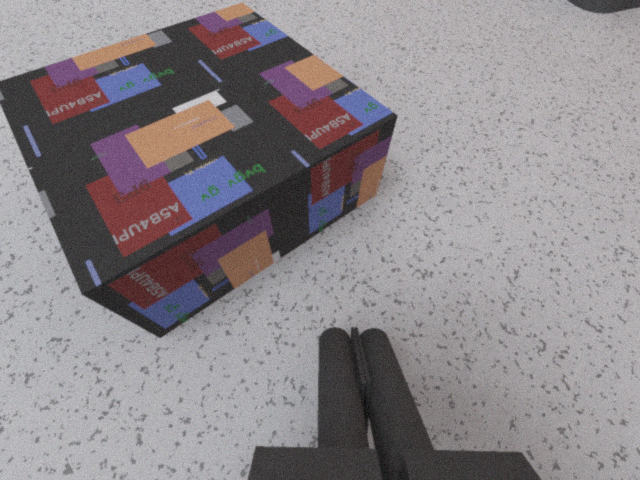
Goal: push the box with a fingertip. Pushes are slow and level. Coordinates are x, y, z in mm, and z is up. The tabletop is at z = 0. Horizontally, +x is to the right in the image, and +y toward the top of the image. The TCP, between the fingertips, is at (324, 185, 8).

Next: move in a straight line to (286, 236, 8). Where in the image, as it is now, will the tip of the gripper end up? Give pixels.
(260, 225)

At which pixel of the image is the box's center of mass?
(207, 146)

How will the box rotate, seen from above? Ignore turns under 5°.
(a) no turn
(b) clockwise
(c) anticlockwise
a

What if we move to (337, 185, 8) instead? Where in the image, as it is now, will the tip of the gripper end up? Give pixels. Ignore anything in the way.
(388, 347)

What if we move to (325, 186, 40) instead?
(367, 317)

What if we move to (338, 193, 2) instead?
(385, 328)
